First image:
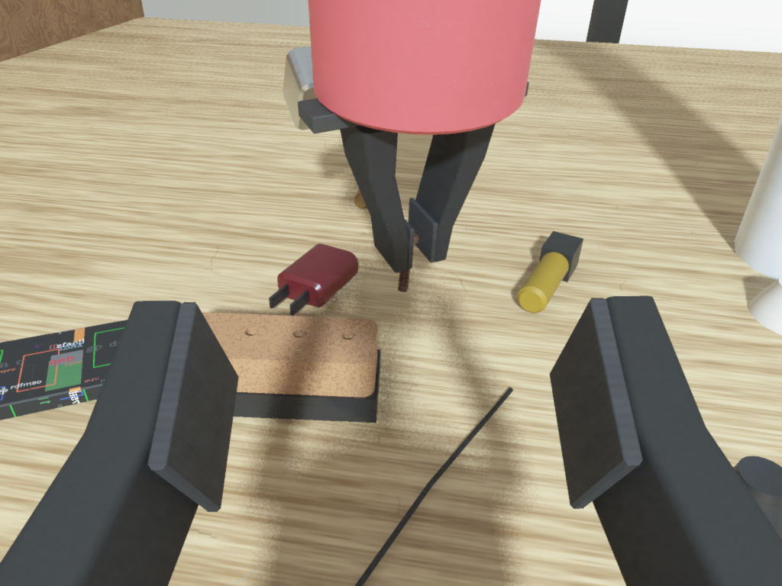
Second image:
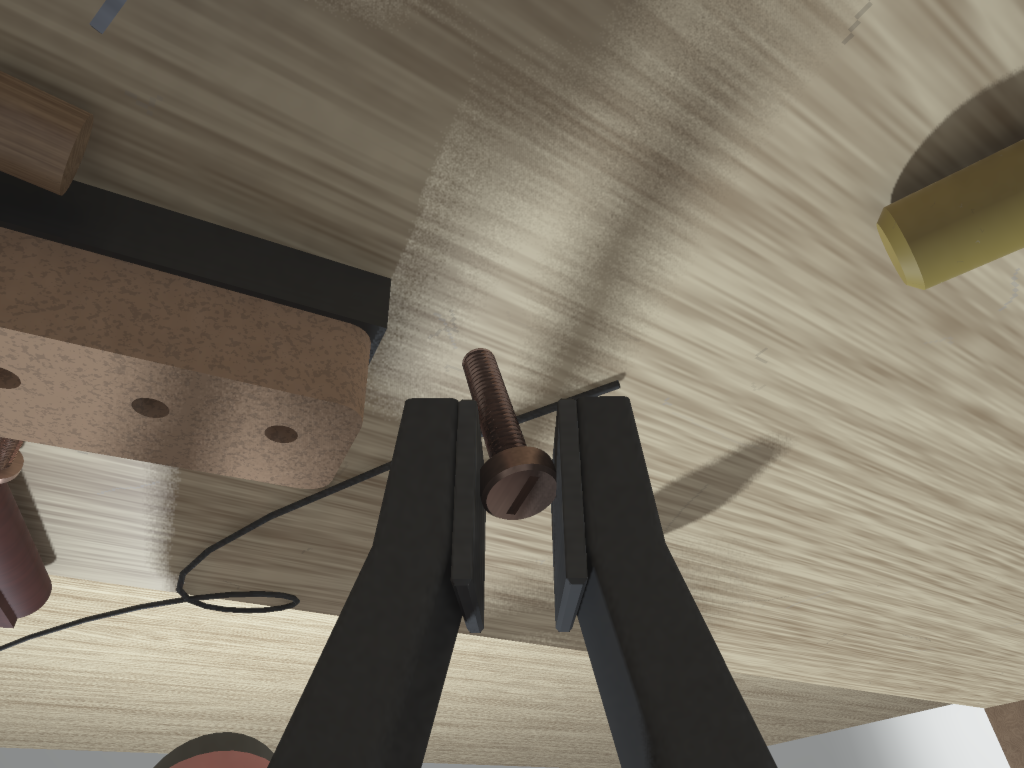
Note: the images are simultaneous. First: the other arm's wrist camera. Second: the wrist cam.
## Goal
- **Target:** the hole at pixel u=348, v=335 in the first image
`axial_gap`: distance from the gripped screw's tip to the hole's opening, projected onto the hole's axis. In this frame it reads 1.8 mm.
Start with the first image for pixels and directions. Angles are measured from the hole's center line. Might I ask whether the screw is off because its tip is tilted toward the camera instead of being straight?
Yes

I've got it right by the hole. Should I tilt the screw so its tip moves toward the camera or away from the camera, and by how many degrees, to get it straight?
Tip away from the camera, 16°

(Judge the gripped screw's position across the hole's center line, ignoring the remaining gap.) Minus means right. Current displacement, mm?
-23.3 mm

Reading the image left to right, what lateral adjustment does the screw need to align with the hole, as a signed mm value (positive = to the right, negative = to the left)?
-23.3 mm

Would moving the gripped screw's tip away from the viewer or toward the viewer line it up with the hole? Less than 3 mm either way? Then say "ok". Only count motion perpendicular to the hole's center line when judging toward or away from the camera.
Toward

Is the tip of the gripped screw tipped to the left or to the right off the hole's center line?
Left

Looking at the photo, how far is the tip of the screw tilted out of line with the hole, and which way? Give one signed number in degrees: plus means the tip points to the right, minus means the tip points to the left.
-4°

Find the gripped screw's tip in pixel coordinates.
(402, 290)

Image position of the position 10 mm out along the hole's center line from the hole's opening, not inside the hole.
(347, 316)

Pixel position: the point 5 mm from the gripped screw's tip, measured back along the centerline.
(403, 280)

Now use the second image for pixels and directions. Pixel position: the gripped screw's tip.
(478, 360)

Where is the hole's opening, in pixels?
(281, 434)

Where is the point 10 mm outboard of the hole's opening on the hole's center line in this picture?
(271, 486)

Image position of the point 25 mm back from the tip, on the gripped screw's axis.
(519, 486)

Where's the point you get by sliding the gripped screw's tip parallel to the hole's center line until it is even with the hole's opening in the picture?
(478, 351)

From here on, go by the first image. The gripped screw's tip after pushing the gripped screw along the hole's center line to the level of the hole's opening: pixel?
(402, 293)

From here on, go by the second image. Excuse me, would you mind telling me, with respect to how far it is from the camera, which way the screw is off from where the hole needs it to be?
Too near the camera

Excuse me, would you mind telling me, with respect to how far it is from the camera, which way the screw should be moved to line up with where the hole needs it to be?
Farther from the camera
